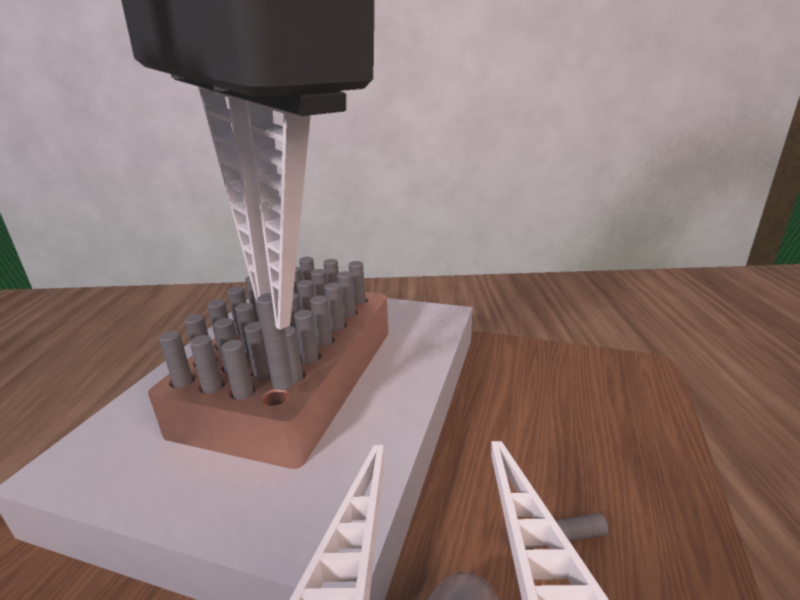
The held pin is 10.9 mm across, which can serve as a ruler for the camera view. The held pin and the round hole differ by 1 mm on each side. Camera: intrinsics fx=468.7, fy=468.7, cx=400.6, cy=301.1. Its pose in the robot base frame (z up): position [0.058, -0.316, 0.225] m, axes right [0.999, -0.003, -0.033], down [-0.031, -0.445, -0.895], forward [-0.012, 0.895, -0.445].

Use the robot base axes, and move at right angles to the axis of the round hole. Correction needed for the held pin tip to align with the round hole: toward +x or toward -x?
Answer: -x
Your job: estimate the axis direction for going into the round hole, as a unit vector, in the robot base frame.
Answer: [0.00, 0.00, -1.00]
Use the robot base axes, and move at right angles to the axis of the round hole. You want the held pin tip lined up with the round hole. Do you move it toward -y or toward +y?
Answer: +y
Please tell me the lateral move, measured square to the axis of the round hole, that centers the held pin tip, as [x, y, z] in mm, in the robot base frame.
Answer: [-6.8, 3.4, 0.0]
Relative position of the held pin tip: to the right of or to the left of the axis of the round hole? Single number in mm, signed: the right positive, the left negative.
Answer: 5
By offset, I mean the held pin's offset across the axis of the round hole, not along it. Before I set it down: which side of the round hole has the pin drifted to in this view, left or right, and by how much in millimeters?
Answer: Right, 5 millimeters
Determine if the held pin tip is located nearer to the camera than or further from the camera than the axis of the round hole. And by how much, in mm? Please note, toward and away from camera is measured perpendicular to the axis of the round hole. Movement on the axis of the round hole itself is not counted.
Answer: 5 mm nearer
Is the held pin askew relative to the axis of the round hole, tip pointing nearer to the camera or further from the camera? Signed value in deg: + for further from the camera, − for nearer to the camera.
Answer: 0
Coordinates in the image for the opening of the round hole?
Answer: (275, 396)
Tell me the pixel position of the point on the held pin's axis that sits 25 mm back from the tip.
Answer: (276, 344)
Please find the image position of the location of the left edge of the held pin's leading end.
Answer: (274, 386)
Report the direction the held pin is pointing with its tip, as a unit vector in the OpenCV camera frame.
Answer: [0.03, 0.89, 0.45]
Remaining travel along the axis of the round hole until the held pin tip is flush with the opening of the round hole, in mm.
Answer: 10 mm
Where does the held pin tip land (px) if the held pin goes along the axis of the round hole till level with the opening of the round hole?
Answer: (286, 400)
